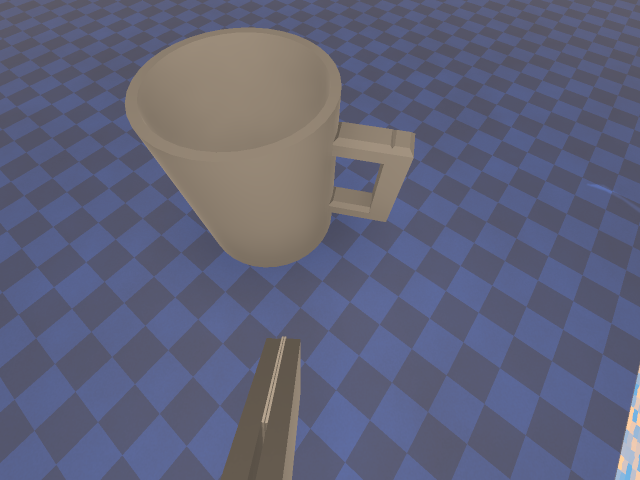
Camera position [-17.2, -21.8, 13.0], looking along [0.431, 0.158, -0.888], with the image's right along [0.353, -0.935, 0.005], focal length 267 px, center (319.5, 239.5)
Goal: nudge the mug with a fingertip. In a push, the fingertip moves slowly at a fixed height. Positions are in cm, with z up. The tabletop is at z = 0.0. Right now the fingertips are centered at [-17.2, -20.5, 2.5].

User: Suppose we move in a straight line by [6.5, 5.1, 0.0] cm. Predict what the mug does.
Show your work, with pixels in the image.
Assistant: The push goes from [284, 362] to [245, 186].
In the image, it goes mostly up.
The center of mass is at [274, 175]. Projected to the push's height, it's at [276, 186].
The push's line passes left of the center of mass.
Pushing up, left of the center of mass, turns it clockwise.
Answer: It slides, and turns clockwise by about 35° (seen from above).

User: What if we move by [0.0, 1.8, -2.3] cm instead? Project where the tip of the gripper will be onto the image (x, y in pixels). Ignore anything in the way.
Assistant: [253, 349]

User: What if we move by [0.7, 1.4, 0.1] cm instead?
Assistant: [257, 327]
